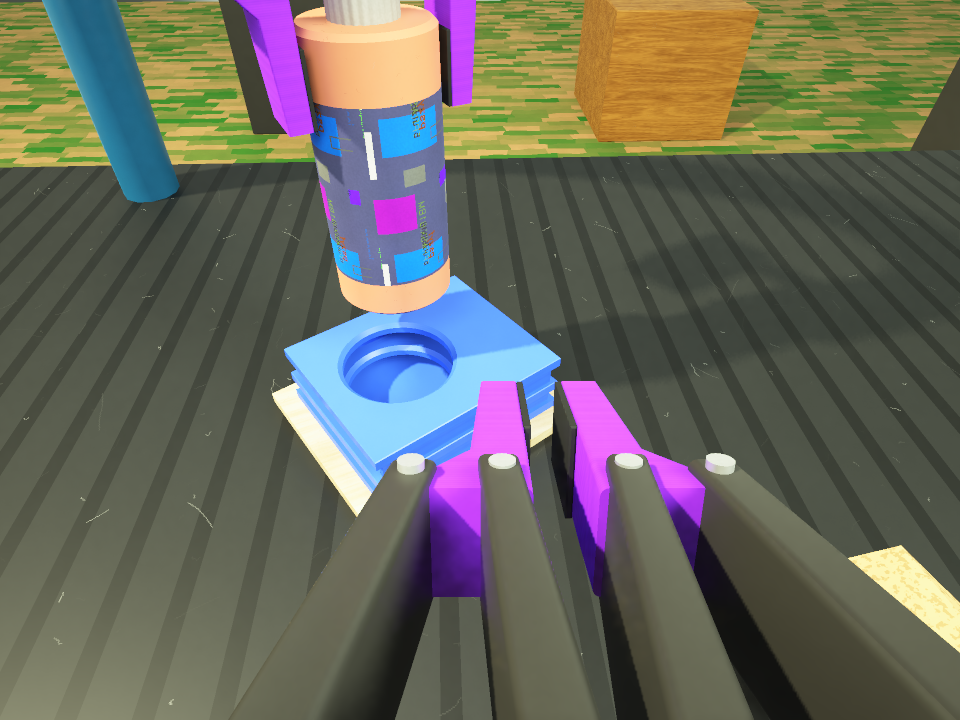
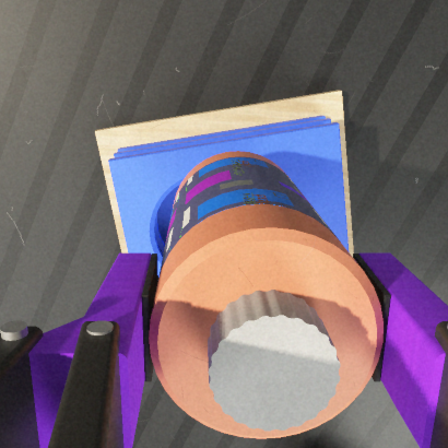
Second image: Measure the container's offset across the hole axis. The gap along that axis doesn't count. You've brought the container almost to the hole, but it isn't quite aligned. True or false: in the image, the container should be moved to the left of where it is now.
True
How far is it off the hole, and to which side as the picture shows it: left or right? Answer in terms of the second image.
12 mm to the right
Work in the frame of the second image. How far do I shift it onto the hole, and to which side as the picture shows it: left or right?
12 mm to the left
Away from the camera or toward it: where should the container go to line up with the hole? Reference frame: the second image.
Away from it
